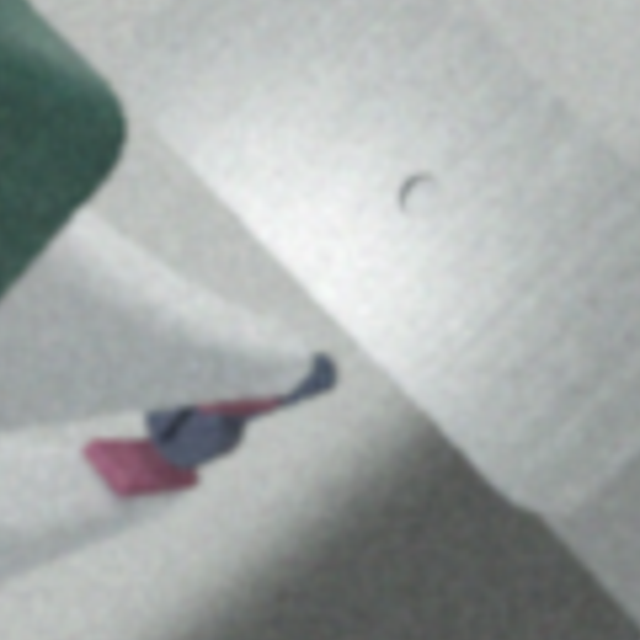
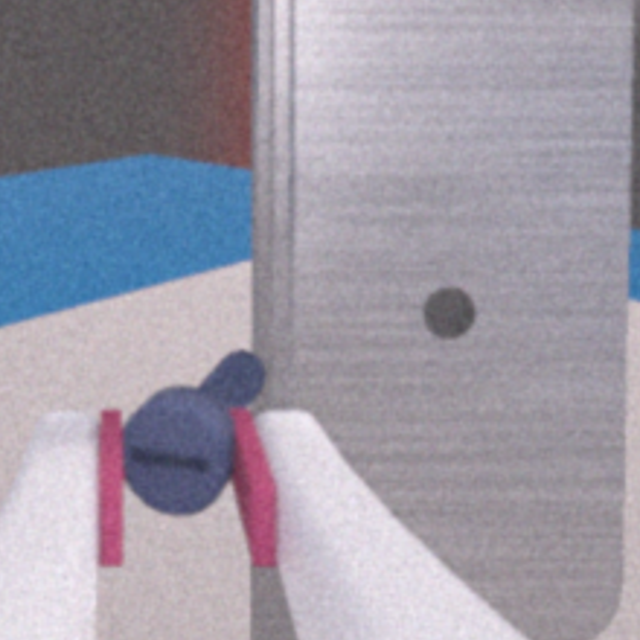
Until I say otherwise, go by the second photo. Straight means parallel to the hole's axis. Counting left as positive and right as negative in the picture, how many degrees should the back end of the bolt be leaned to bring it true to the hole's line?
-19°

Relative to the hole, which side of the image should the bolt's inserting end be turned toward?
Left

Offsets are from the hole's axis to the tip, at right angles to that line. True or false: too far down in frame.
True

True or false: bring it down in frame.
False

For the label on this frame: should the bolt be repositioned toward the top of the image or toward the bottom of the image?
Top

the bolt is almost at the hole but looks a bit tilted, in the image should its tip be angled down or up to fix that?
its tip should be angled up.

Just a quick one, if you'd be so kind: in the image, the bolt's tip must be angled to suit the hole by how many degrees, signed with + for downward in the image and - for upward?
-3°

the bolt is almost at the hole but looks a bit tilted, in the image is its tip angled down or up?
its tip is angled down.

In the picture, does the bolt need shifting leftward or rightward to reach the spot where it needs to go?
It needs shifting rightward.

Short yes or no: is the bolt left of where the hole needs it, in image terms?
Yes
